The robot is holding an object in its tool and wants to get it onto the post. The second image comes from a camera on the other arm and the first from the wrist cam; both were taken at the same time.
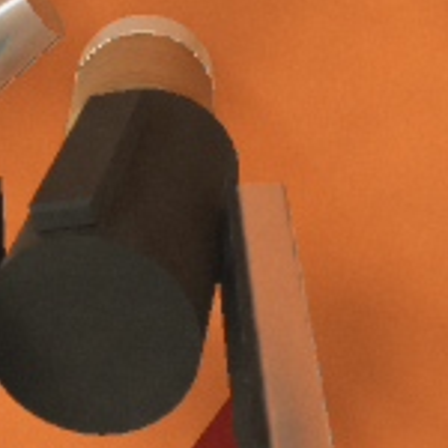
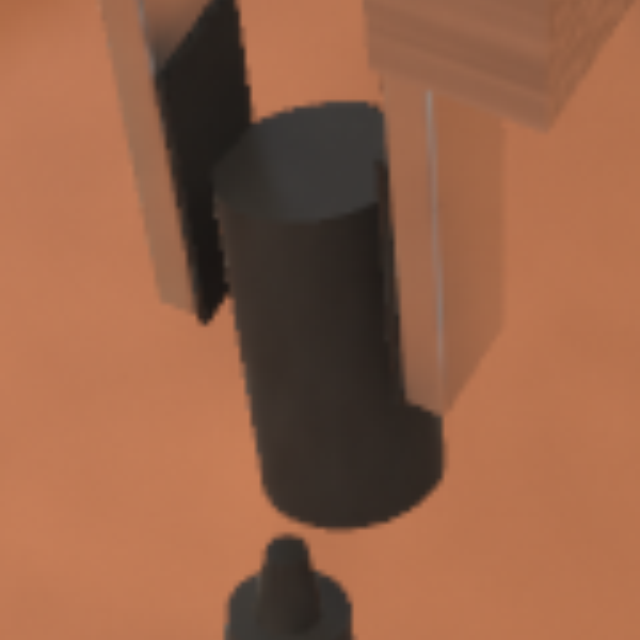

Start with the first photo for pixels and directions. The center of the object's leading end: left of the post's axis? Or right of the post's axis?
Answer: right
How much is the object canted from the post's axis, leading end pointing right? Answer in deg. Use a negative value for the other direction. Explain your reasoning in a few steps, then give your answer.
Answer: Leading end at (152, 169)
30 mm back along its center line: (96, 318)
If it were straight, that would be at (142, 319)
The difference has a component of 46.4 px left
At about 12.71 px/mm, that's 46.4 / 12.71 = 3.7 mm
Its tail end leans asin(3.7 / 30) = 7° that way, so its leading end points right
Final answer: 7
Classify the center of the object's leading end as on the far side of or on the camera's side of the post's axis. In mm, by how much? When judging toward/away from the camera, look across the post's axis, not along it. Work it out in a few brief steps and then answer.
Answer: The first photo: leading end at (152, 169), post at (131, 231)
The second photo: leading end at (353, 471), post at (287, 549)
Let g be the gap along the axis, d the offset away from the first photo's camera, and s the offset to the right in the first photo
s ≈ 1.7 mm
In the first photo it looks -6.3 mm out along the axis: 0.44 g + 0.9 d - 0.01 s = -6.3
In the second photo it looks 7.0 mm out along the axis: 0.72 g - 0.57 d - 0.4 s = 7.0
Solving: g = 3.7 mm, d = -8.8 mm
Final answer: 8.8 mm to the camera's side
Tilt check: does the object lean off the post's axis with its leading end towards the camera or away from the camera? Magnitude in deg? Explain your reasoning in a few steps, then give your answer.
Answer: Leading end at (152, 169)
30 mm back along its center line: (96, 318)
If it were straight, that would be at (142, 319)
The difference has a component of 4.4 px away from the camera
At about 11.24 px/mm, that's 4.4 / 11.24 = 0.4 mm
Its tail end leans asin(0.4 / 30) = 1° that way, so its leading end points towards the camera
Final answer: 1° towards
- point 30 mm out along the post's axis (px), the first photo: (116, 389)
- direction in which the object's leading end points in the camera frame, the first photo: [0.18, -0.32, 0.93]
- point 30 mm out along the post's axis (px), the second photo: (281, 288)
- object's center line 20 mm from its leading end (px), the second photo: (329, 291)
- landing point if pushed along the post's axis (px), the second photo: (353, 500)
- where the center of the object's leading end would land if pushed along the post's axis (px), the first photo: (153, 155)
